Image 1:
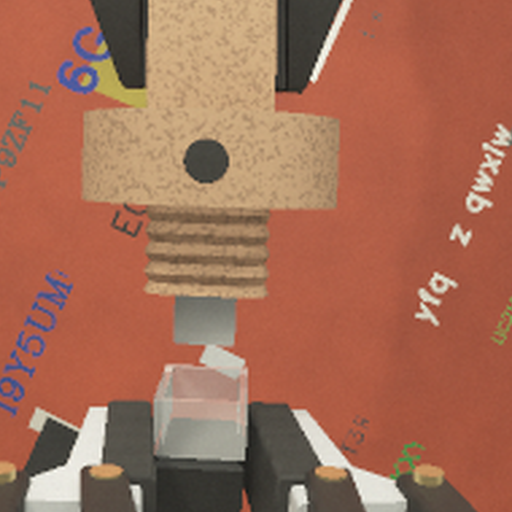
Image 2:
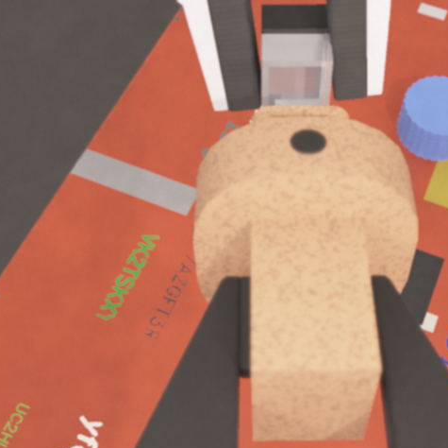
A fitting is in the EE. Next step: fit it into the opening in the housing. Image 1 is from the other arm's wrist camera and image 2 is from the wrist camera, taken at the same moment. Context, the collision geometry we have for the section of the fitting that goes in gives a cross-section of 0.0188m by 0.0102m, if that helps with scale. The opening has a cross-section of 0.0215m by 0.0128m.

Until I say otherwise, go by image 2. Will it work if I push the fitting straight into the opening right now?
Yes. It's lined up and straight, so push it straight in.
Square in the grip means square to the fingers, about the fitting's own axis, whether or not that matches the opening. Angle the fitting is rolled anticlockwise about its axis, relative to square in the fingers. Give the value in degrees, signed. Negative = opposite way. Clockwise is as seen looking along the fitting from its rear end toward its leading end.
0
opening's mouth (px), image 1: (204, 382)
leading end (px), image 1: (206, 334)
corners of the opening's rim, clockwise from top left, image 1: (173, 366), (239, 369), (239, 401), (163, 397)
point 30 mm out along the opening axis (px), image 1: (210, 215)
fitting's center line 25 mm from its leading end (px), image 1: (210, 192)
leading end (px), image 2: (296, 130)
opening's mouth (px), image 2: (295, 105)
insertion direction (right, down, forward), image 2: [-0.01, -0.80, 0.60]
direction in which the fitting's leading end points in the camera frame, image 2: [-0.01, -0.80, 0.60]
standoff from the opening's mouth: 8.9 mm
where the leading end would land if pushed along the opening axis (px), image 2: (295, 105)
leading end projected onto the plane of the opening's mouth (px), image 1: (204, 382)
